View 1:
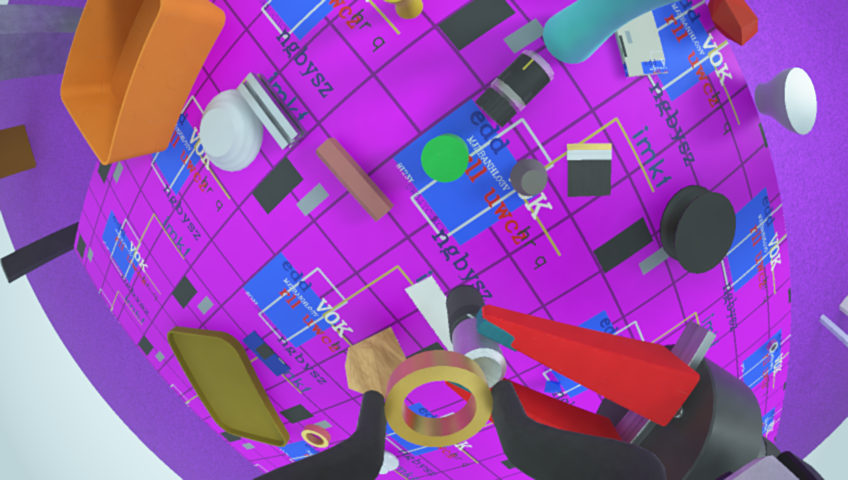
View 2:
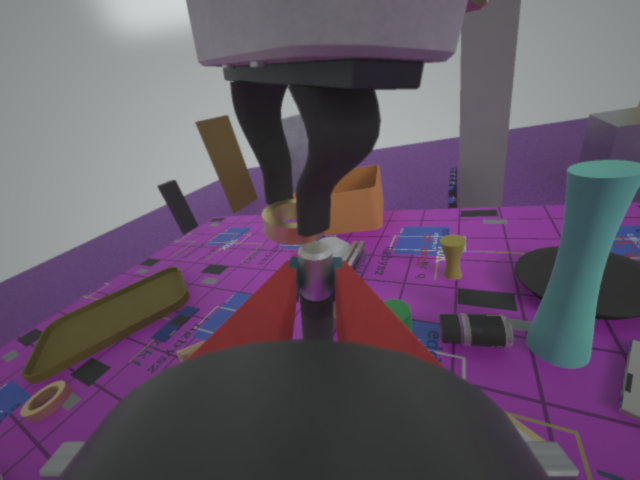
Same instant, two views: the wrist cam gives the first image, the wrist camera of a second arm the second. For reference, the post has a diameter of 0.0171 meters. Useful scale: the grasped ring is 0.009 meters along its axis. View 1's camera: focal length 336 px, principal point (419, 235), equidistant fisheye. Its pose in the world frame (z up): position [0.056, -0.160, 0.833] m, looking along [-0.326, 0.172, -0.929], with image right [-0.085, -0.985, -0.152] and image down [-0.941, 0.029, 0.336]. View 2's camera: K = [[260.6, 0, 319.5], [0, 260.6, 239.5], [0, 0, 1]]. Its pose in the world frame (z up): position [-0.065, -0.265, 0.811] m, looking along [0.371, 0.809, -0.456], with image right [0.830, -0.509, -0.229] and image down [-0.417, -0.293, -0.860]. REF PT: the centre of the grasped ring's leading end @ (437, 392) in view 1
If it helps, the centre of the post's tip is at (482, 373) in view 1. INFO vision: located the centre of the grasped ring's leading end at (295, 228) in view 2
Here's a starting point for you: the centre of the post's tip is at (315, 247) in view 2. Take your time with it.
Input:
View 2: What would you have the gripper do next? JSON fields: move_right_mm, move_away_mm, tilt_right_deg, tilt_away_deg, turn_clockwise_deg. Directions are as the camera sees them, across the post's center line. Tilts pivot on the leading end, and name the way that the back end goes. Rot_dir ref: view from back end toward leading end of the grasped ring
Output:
{"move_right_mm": 9.4, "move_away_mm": -11.9, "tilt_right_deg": -1, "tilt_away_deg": 3, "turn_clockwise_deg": 0}
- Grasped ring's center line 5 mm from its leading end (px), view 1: (438, 401)
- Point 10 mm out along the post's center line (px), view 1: (486, 391)
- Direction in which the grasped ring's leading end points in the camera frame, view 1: [-0.03, -0.17, 0.99]
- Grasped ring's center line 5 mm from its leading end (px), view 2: (294, 219)
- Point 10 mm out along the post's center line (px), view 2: (314, 228)
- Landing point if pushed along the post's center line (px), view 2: (295, 236)
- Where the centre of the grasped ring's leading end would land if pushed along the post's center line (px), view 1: (436, 383)
